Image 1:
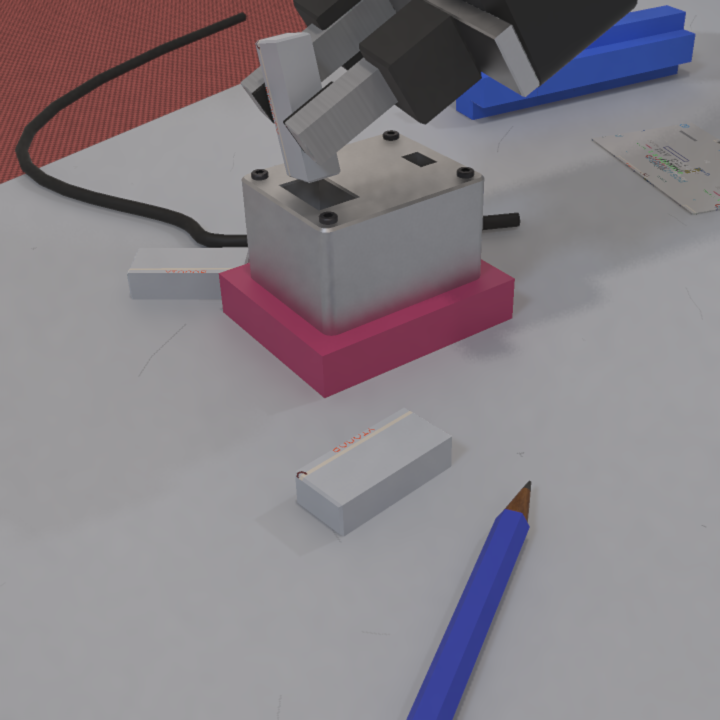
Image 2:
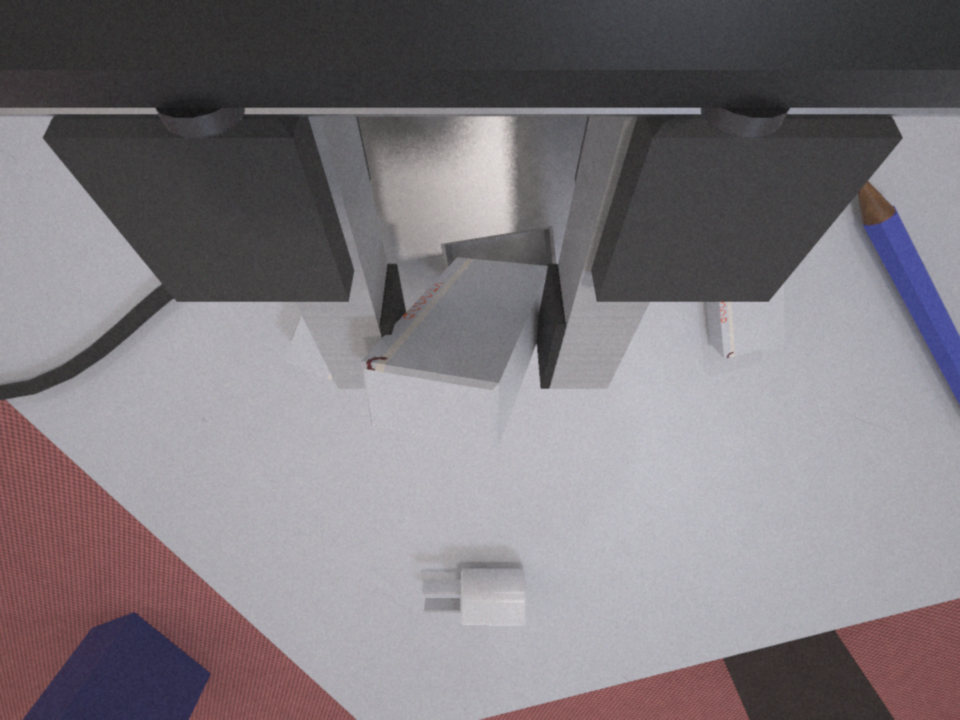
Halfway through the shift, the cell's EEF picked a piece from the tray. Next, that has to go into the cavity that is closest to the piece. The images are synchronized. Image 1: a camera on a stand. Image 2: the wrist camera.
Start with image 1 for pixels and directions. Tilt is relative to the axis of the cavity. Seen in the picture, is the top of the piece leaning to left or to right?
left

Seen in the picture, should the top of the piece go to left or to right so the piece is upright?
right

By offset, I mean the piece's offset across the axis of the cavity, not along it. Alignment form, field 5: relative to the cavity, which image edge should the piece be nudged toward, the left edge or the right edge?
Right edge

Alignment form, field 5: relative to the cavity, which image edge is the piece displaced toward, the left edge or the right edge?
Left edge

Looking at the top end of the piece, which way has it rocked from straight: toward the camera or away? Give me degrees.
Away from the camera, 13°

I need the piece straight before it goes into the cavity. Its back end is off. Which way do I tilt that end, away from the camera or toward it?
Toward the camera.

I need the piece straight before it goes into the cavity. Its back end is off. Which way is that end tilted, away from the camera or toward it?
Away from the camera.

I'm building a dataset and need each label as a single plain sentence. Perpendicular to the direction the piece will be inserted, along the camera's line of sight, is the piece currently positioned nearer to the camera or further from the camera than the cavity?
It is positioned nearer to the camera.

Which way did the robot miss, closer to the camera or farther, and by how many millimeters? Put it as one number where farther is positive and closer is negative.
-0.8 mm
